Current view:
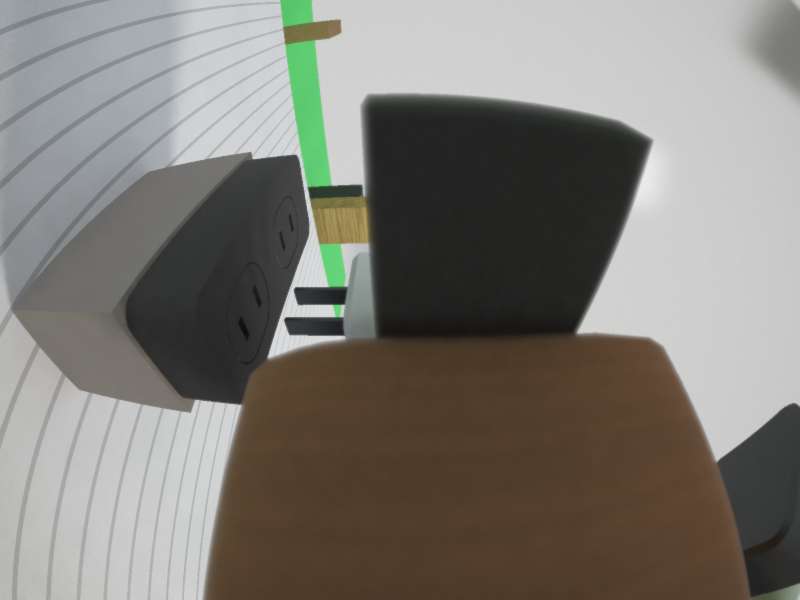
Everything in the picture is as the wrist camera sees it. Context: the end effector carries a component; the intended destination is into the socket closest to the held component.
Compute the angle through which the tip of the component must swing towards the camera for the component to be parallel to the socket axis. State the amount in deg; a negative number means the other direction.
0
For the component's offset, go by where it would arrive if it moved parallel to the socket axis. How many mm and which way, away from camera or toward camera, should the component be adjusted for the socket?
9.8 mm toward the camera.
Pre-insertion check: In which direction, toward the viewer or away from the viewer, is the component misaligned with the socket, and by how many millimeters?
Away from the viewer, 9.8 mm
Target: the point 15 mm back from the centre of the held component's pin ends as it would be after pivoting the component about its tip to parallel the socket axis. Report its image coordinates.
(339, 310)
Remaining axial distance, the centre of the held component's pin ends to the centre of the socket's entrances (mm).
9.0 mm
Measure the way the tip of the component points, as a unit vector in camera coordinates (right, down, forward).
[-1.00, 0.01, 0.00]
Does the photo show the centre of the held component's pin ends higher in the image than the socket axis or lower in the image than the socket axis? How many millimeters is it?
0.4 mm higher
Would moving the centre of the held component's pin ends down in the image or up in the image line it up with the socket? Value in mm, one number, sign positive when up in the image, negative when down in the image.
-0.4
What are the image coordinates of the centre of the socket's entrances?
(250, 312)
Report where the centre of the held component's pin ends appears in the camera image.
(291, 310)
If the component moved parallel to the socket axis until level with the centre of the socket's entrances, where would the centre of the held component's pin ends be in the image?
(263, 310)
